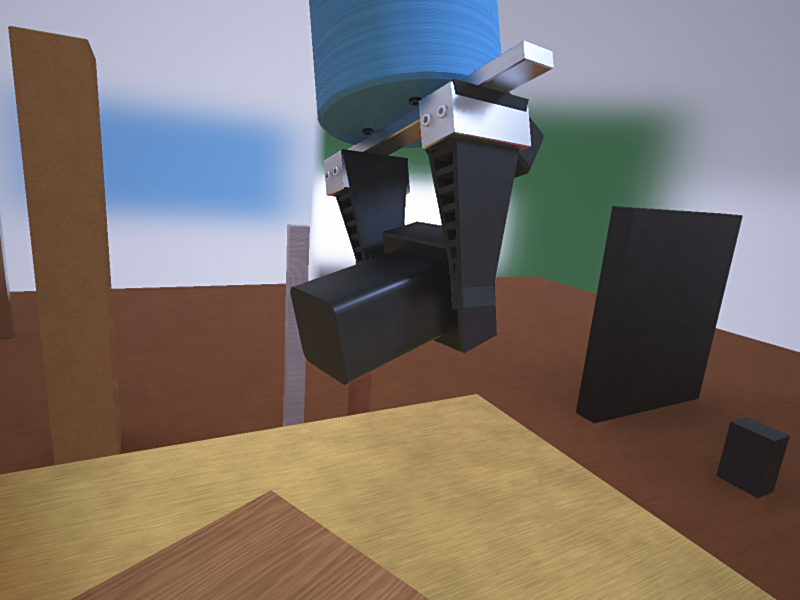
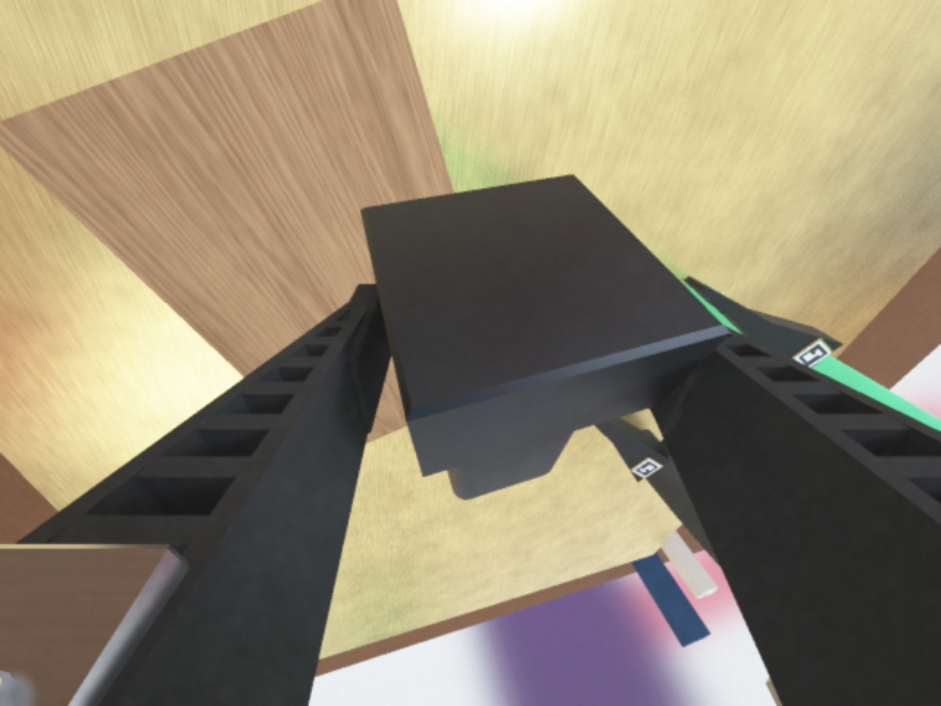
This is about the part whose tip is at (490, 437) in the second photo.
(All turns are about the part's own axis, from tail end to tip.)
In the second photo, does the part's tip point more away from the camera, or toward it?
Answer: away
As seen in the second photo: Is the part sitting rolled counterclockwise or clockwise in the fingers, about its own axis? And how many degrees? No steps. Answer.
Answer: counterclockwise, 17°
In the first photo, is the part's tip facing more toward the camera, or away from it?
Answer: toward
